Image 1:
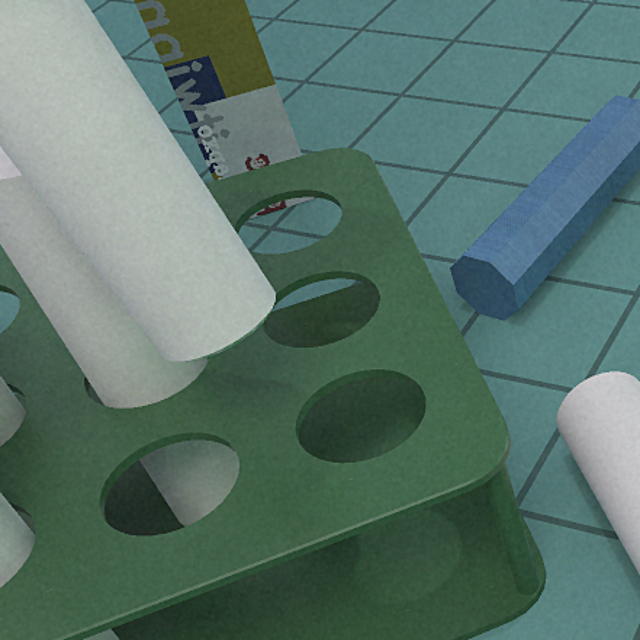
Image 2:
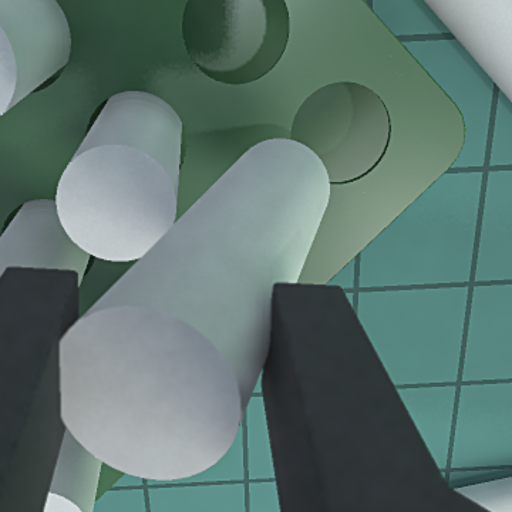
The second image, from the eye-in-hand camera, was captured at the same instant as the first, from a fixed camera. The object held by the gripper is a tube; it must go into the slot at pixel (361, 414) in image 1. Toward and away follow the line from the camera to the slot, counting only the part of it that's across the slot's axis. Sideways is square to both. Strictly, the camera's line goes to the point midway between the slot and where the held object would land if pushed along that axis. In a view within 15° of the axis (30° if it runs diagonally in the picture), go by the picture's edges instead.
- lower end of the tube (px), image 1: [221, 326]
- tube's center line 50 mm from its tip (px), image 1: [36, 66]
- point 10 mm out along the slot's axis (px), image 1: [346, 377]
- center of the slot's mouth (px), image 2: [340, 134]
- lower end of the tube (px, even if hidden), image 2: [280, 188]
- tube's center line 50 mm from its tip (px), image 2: [232, 261]
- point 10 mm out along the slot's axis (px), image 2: [348, 143]
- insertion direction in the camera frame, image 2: [-0.03, -0.46, 0.89]
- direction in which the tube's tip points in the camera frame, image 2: [0.24, -0.43, 0.87]
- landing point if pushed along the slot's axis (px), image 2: [270, 162]
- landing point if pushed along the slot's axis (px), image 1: [266, 418]
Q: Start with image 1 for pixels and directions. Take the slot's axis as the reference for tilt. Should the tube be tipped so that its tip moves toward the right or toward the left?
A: Its tip should move toward the left.
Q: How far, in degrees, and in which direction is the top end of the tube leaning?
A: 8.8° to the left
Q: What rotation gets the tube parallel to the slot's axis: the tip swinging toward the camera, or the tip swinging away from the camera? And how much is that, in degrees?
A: away, 12.8°
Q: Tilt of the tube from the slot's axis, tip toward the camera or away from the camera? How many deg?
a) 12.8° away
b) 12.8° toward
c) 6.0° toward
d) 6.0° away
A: b
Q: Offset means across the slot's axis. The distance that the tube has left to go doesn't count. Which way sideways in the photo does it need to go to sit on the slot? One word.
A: right
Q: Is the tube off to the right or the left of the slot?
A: It's off to the left.
